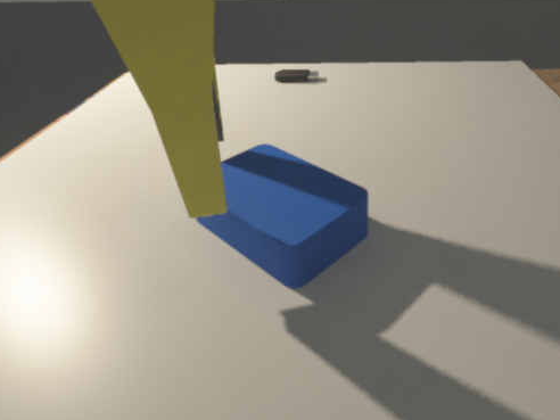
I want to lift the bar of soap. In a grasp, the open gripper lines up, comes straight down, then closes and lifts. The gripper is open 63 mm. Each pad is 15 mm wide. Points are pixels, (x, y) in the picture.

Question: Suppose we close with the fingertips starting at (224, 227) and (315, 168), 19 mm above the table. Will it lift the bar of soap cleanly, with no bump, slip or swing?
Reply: Yes.
